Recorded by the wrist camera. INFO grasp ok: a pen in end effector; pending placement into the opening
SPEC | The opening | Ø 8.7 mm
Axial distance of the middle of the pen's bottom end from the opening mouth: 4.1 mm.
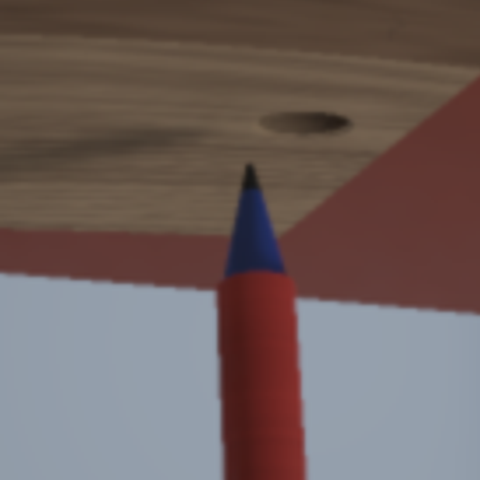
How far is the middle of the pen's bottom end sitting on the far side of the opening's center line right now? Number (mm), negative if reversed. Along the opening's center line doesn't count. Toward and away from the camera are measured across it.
-1.1
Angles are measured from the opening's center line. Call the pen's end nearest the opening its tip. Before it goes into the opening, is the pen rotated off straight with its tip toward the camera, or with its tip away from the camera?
It's rotated with its tip away from the camera.
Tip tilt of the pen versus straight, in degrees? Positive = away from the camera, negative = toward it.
+13.6°
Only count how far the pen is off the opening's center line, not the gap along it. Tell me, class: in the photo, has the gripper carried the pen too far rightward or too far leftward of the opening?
It has carried it too far leftward.
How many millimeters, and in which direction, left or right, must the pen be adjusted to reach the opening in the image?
5.0 mm, right
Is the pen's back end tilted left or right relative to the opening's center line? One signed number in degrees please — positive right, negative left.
3.1
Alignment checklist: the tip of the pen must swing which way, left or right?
right
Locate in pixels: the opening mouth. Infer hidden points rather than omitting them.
(302, 126)
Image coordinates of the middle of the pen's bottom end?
(249, 165)
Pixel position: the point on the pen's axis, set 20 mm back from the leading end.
(259, 371)
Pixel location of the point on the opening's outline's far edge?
(301, 138)
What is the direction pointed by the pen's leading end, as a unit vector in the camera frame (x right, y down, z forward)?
[-0.06, -0.95, 0.31]
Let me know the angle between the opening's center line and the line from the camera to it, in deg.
73.7°
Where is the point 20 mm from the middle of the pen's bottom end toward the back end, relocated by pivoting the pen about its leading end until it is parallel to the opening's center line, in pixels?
(248, 381)
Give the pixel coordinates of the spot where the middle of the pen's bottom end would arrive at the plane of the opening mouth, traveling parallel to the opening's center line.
(250, 122)
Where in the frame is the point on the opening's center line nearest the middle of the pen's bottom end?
(302, 168)
